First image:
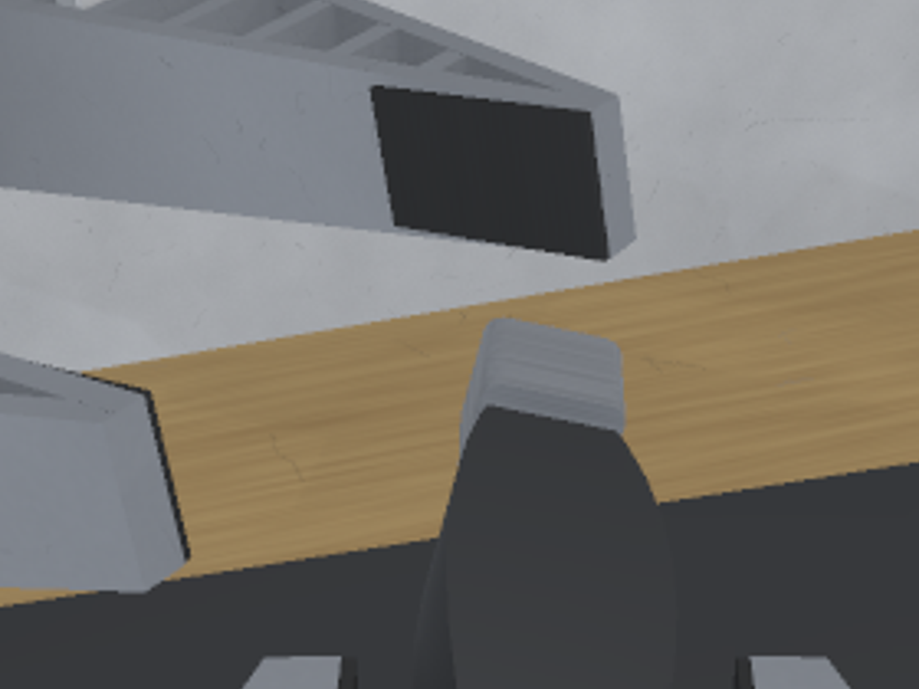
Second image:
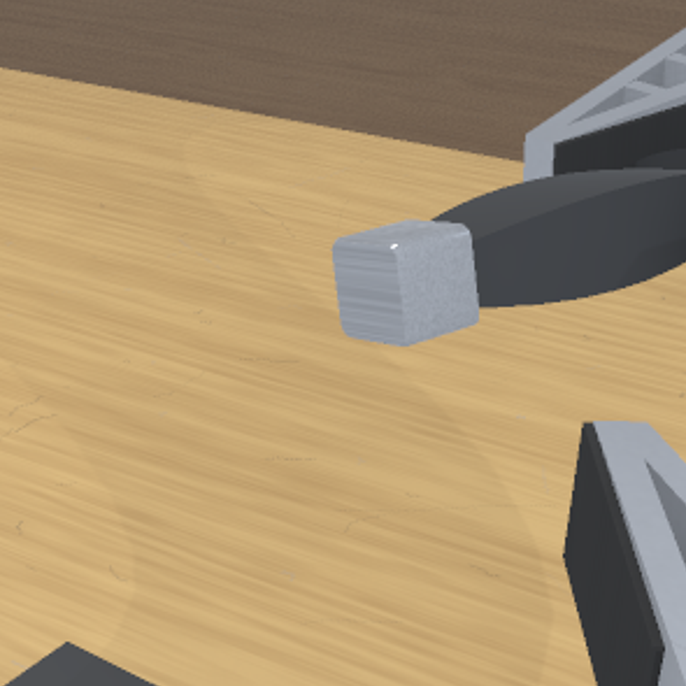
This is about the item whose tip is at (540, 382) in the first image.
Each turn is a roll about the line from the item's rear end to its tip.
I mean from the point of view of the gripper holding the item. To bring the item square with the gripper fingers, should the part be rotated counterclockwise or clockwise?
Counterclockwise
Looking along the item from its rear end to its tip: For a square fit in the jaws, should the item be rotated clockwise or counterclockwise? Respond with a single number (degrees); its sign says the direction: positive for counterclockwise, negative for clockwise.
14
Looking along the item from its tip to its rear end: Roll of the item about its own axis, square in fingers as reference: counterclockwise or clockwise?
Counterclockwise
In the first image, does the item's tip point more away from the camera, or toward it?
Away
